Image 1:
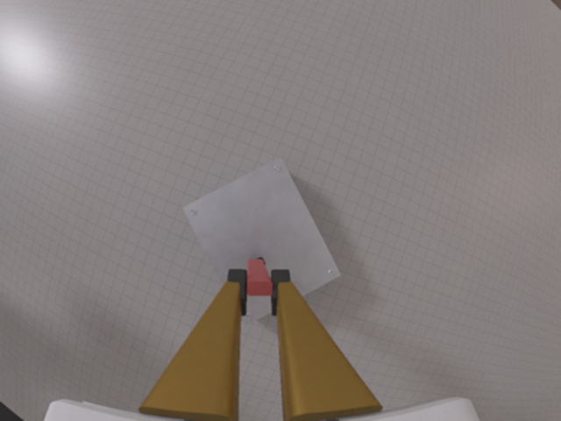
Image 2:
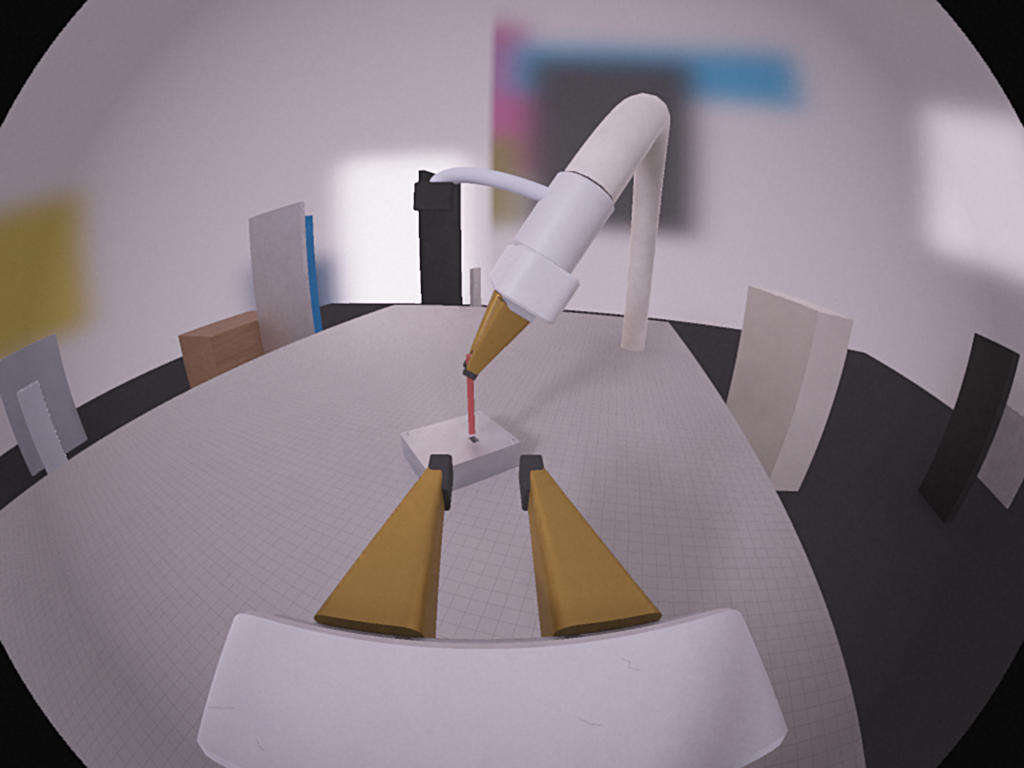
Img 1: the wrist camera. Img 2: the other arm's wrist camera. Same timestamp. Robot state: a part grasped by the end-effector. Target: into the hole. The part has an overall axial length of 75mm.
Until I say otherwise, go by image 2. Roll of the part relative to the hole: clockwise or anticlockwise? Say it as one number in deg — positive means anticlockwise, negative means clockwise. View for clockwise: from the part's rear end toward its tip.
-28
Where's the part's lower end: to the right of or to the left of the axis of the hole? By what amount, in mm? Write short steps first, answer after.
Tip at (472, 432), hole at (474, 439)
Gap along the axis ≈ 8.7 mm
Pushed straight in, it lands at (472, 439)
Its miss has a component of 1.6 px to the left
Scale that way ≈ 1.04 px/mm
Offset = 1.6 / 1.04 = 1.5 mm
Answer: 1.5 mm left
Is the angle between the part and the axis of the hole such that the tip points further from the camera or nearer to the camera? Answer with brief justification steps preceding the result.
If it were straight, the part would be seen about 60° from end-on
It's seen about 62° from end-on
Its rear end leans 62 - 60 = 2° further from the camera, so its tip points nearer to the camera
Answer: nearer
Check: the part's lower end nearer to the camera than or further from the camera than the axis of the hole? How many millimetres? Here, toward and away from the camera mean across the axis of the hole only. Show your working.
Tip at (472, 432), hole at (474, 439)
Gap along the axis ≈ 8.7 mm
Pushed straight in, it lands at (472, 439)
Its miss has a component of 0.5 px nearer to the camera
Scale that way ≈ 0.54 px/mm
Offset = 0.5 / 0.54 = 0.9 mm
Answer: 0.9 mm nearer
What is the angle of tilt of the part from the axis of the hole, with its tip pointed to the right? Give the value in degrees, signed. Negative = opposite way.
0
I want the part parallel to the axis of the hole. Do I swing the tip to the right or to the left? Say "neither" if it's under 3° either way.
neither
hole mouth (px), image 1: (256, 264)
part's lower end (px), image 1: (255, 263)
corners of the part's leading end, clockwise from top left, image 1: (247, 259), (263, 259), (263, 268), (247, 268)
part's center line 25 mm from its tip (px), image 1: (256, 269)
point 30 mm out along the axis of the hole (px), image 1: (256, 271)
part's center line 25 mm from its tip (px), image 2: (471, 408)
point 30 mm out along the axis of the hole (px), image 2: (472, 411)
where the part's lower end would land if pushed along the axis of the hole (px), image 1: (255, 262)
